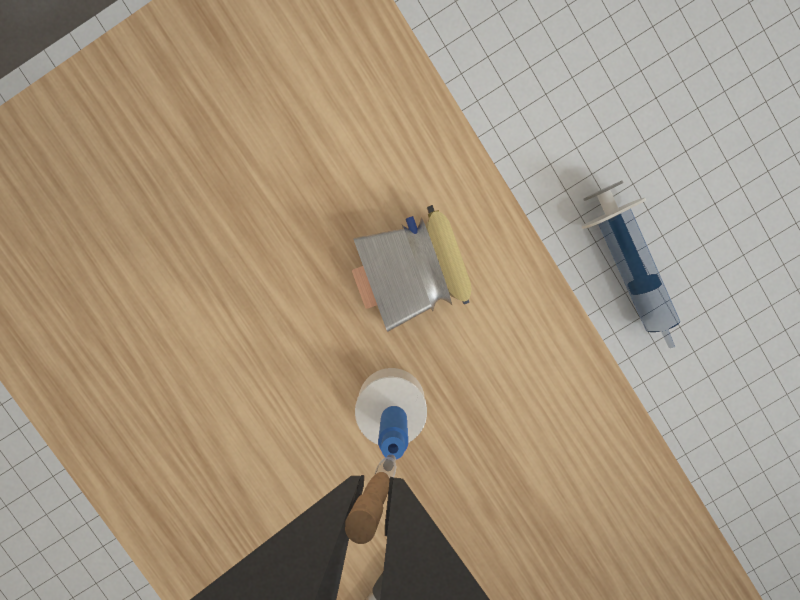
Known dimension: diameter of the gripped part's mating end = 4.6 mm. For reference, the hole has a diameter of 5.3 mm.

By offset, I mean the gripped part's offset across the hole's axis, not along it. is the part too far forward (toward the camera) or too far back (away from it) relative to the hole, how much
too far back, 1 mm

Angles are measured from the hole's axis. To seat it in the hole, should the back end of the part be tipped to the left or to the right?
right

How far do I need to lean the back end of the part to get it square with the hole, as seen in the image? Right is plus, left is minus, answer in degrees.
7°

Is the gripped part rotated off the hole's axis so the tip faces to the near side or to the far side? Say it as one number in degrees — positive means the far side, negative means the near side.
10

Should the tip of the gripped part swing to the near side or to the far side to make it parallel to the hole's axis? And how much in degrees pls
near side, 10°
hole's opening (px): (393, 448)
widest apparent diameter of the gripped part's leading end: 10 px
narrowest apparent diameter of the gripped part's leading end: 10 px
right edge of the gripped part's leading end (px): (395, 459)
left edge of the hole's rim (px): (387, 448)
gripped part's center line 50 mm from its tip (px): (370, 504)
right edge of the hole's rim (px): (398, 448)
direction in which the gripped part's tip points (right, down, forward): [0.12, 0.10, 0.99]
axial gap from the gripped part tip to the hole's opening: 9 mm
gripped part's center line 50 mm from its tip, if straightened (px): (388, 529)
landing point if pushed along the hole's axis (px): (391, 450)
